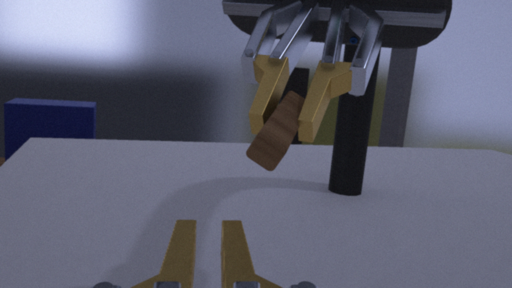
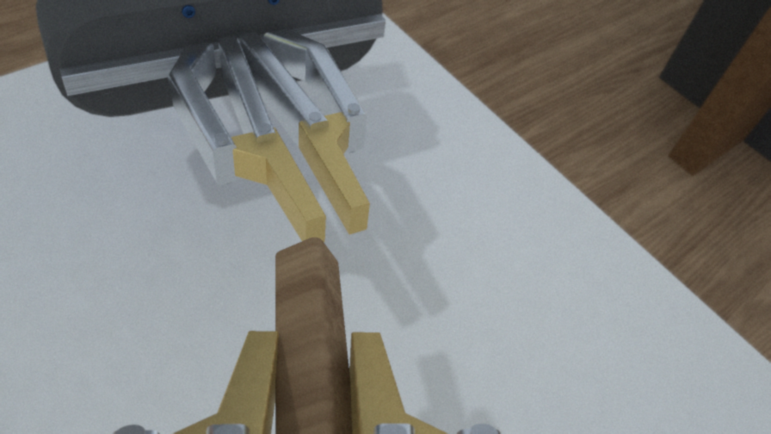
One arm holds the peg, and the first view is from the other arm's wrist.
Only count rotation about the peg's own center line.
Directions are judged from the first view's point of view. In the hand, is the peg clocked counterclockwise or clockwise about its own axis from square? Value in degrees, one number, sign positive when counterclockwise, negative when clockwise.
-29
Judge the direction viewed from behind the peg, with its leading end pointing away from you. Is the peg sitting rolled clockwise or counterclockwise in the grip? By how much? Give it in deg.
counterclockwise, 29 degrees
